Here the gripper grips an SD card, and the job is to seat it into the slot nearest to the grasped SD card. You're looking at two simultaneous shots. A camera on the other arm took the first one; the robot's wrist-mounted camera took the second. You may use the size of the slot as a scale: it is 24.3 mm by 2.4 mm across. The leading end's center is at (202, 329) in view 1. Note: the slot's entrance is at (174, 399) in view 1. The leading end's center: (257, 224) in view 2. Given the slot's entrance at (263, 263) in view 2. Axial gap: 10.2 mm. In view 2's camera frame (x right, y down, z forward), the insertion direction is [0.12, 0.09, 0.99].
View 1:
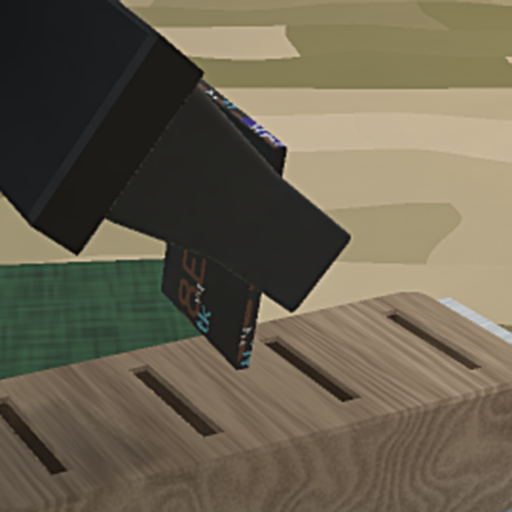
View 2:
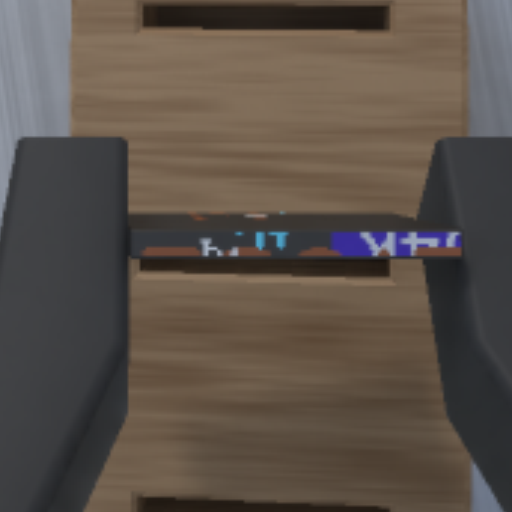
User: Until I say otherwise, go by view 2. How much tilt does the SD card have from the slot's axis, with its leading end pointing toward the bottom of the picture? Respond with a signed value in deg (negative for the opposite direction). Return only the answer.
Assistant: +4
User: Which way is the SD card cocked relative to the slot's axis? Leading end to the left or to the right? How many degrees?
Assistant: Left, 8°
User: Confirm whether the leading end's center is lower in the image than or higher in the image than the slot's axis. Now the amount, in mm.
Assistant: Higher, 4.9 mm
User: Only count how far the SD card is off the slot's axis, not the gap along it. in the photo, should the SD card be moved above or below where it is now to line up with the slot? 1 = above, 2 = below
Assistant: 2
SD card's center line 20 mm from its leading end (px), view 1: (222, 198)
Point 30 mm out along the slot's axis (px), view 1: (172, 199)
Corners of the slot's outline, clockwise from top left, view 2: (139, 247), (390, 254), (390, 279), (139, 272)
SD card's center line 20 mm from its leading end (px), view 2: (279, 235)
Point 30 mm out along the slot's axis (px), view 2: (245, 315)
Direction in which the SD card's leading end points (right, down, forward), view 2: [-0.02, 0.16, 0.99]
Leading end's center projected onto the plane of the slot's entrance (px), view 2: (262, 212)
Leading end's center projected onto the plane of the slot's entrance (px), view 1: (202, 392)
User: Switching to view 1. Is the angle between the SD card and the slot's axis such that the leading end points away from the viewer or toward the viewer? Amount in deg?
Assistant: Away, 5°
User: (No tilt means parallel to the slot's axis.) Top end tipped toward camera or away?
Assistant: toward
